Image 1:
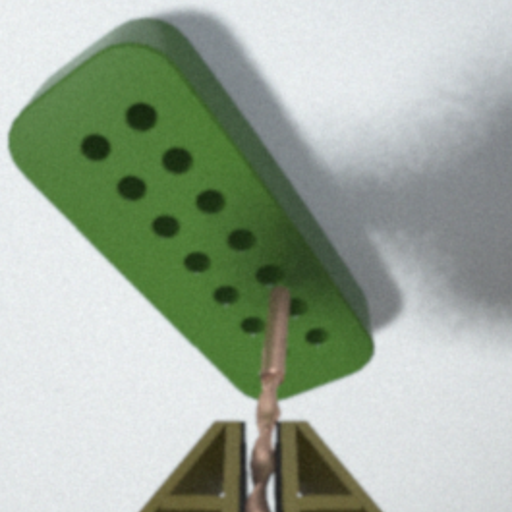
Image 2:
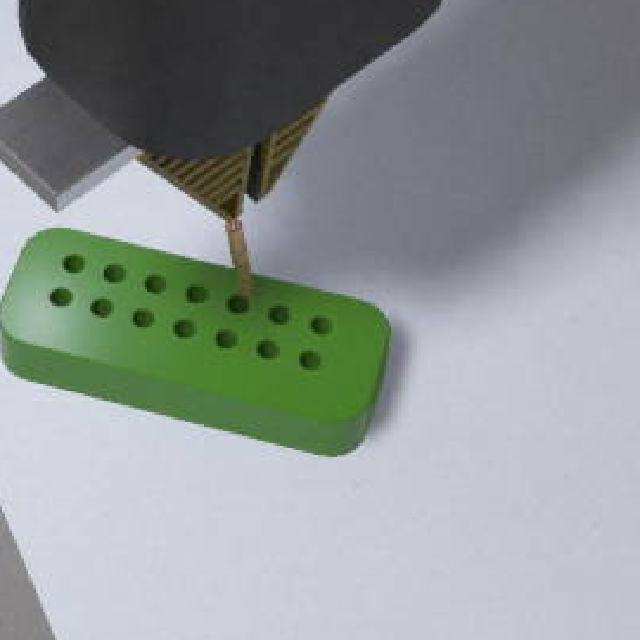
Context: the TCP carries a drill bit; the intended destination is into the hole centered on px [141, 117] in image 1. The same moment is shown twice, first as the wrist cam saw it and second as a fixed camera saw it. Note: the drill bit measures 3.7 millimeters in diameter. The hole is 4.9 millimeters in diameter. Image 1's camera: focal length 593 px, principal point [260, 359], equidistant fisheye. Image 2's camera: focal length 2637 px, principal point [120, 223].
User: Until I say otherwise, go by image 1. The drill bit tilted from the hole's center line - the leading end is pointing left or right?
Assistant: Right

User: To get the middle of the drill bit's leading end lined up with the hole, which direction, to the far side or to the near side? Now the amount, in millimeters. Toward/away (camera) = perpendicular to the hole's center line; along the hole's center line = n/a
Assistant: Near side, 29.8 mm

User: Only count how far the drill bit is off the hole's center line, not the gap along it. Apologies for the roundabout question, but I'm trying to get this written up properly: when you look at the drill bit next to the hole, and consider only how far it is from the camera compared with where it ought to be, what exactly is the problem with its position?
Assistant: It's too far from the camera

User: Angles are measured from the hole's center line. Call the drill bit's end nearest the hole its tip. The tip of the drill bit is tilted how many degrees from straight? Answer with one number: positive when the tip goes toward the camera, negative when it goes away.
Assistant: -8°

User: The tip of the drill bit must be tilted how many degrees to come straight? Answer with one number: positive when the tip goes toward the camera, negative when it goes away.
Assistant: +8°
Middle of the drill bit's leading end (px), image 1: [280, 293]
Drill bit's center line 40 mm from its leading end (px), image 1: [263, 464]
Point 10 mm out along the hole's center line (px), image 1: [129, 147]
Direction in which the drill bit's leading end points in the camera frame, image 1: [0.08, -0.63, 0.77]
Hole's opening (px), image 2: [74, 263]
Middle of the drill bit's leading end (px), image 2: [246, 290]
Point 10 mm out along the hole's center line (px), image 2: [73, 237]
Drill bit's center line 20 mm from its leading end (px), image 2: [235, 234]
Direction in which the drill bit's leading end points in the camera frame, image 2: [0.16, 0.63, 0.76]
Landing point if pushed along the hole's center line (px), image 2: [246, 301]
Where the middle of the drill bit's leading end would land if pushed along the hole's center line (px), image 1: [279, 278]
